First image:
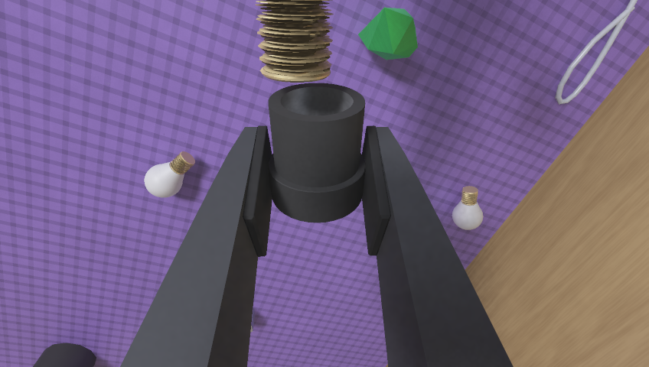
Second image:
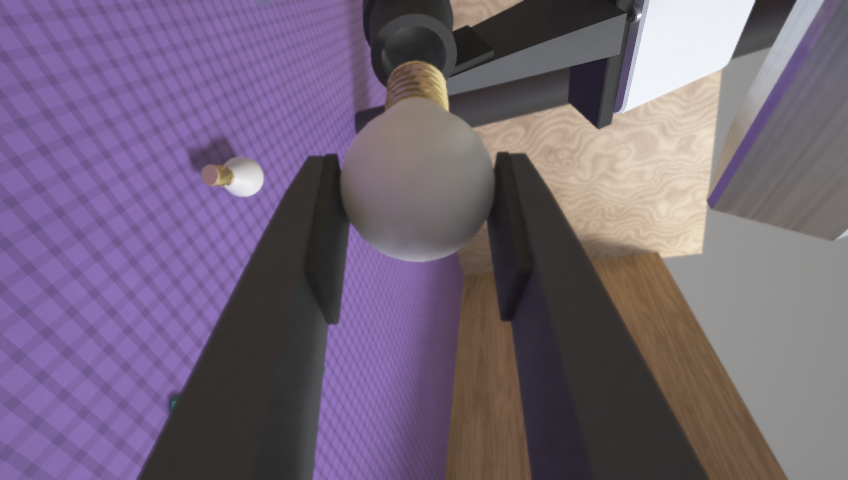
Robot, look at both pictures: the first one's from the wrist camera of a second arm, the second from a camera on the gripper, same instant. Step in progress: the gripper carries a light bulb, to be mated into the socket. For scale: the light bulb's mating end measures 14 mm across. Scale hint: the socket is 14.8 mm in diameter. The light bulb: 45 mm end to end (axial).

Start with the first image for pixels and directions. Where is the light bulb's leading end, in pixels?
(296, 73)
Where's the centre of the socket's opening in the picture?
(316, 99)
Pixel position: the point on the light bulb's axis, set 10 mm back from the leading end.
(295, 16)
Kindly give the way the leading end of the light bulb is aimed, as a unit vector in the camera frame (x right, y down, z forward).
[-0.03, 0.84, 0.54]
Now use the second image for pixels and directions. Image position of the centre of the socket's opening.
(414, 58)
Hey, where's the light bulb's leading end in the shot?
(416, 87)
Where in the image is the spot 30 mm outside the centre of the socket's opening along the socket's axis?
(428, 146)
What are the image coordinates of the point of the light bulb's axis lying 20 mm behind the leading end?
(417, 146)
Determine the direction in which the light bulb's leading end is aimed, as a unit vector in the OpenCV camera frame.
[-0.02, -0.81, 0.59]
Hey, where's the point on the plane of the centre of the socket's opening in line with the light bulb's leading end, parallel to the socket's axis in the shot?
(414, 75)
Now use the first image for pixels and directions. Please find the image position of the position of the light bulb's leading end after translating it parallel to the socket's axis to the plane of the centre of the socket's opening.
(297, 98)
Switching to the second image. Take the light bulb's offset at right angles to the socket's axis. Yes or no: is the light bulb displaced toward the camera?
No
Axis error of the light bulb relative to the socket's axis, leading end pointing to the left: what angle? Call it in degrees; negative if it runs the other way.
-5
